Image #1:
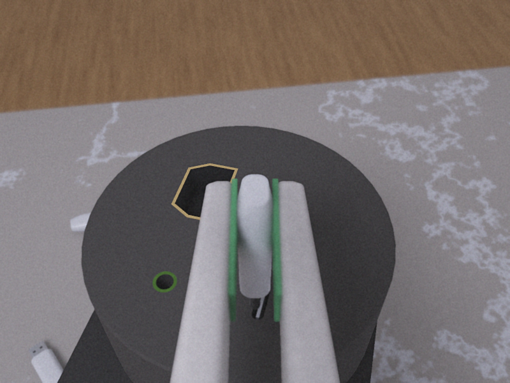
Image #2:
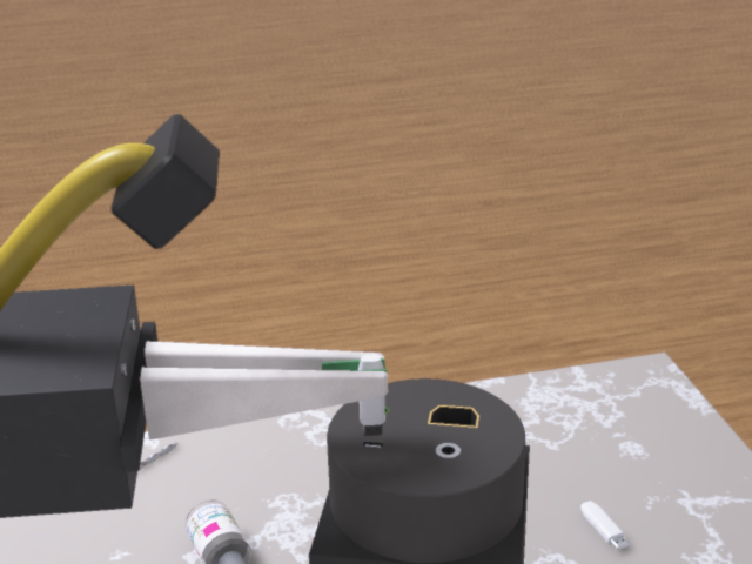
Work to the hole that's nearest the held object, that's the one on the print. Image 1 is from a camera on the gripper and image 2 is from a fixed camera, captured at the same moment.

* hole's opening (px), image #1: (260, 303)
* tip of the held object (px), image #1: (254, 294)
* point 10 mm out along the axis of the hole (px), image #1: (261, 282)
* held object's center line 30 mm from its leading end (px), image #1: (254, 217)
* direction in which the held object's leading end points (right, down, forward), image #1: [0.00, 0.66, 0.75]
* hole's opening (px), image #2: (373, 444)
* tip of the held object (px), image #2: (372, 434)
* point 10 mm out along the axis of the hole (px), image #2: (372, 425)
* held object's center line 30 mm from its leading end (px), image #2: (371, 374)
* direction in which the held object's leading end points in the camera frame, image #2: [0.02, 0.88, 0.48]
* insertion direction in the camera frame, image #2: [0.02, 0.88, 0.48]
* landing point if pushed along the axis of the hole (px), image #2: (373, 442)
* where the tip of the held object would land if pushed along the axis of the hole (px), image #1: (254, 303)

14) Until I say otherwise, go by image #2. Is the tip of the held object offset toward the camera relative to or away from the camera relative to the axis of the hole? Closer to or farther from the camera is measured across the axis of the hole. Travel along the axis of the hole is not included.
away

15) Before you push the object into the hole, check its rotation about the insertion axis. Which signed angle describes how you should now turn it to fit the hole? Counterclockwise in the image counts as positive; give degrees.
-14°

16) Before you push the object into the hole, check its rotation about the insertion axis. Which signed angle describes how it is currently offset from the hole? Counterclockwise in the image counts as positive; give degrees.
+14°

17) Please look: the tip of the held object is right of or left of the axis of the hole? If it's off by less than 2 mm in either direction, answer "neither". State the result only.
neither

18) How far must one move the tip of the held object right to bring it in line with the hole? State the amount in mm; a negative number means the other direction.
0

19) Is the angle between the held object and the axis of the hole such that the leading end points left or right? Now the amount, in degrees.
0°

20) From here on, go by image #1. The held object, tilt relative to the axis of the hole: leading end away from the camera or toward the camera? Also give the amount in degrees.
0°
